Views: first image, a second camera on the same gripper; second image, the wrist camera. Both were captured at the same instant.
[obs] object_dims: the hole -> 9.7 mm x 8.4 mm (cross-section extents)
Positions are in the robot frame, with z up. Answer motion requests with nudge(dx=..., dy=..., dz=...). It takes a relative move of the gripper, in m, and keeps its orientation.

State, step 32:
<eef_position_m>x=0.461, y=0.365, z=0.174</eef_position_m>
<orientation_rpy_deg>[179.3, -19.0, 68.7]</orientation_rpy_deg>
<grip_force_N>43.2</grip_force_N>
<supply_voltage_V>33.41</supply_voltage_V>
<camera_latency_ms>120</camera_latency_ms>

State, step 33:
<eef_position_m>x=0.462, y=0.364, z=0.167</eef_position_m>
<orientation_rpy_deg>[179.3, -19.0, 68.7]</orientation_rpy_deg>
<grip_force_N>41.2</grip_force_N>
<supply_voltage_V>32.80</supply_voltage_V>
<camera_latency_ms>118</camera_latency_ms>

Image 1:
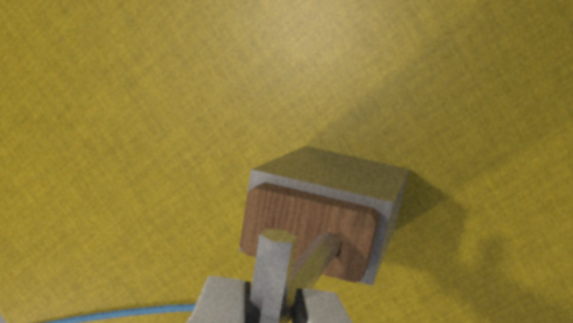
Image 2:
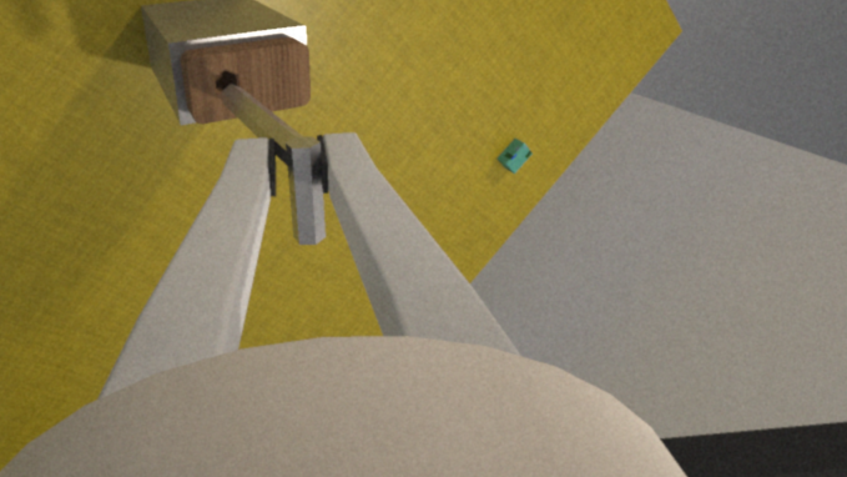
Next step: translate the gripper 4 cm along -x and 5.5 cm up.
nudge(dx=-0.040, dy=0.000, dz=0.055)
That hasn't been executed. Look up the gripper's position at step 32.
x=0.461, y=0.365, z=0.174
